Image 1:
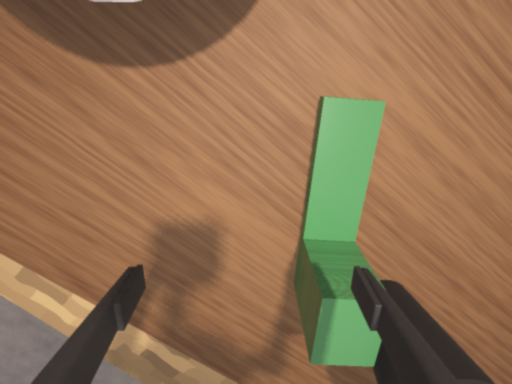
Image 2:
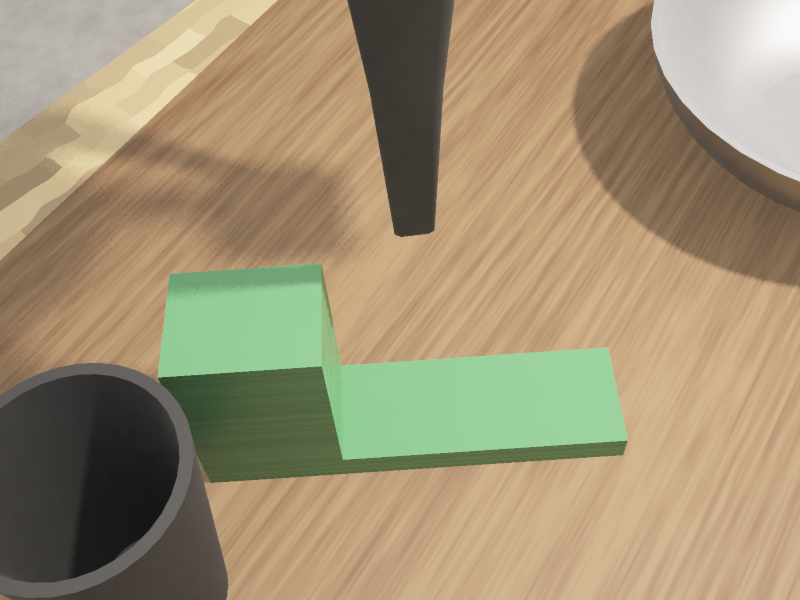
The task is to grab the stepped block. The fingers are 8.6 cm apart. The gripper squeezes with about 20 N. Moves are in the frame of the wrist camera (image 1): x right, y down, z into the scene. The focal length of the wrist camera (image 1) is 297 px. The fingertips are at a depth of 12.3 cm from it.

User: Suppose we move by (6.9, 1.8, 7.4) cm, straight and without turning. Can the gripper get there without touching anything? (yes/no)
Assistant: yes
